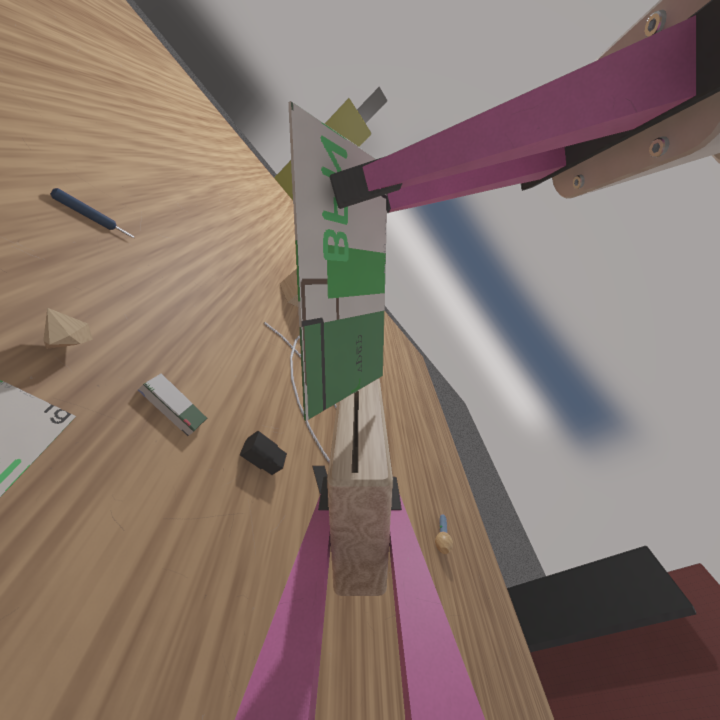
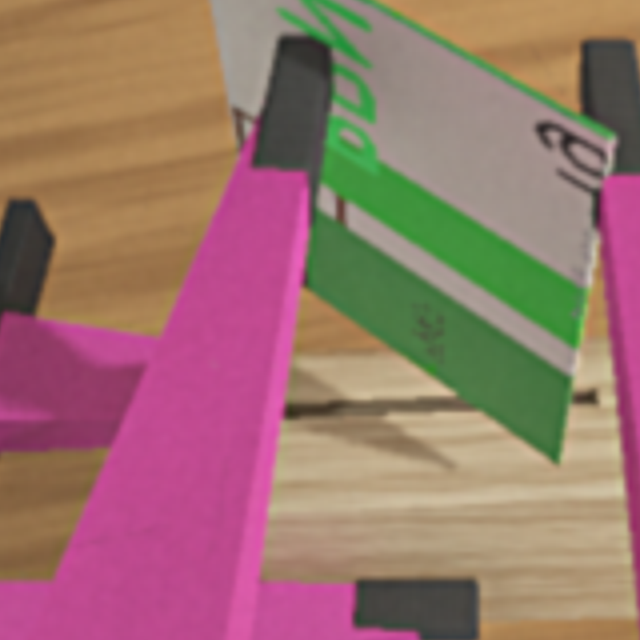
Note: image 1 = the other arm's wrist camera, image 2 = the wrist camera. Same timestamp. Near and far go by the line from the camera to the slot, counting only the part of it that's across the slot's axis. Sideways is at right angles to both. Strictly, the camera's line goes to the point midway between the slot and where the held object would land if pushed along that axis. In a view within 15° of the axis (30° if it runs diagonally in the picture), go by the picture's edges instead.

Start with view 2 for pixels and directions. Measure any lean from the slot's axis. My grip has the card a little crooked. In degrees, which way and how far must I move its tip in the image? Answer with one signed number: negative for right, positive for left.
-7.2°

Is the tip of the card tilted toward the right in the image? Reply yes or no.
no

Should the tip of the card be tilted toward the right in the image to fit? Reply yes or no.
yes

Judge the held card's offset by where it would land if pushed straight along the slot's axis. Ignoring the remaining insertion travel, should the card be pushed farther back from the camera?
No.

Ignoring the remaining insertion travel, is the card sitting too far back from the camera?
Yes.

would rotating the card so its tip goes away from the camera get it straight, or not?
no

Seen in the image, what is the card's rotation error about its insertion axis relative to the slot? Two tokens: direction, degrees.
clockwise 31.0

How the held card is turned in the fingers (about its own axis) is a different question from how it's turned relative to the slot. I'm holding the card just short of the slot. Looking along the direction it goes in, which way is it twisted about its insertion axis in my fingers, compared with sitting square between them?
Clockwise
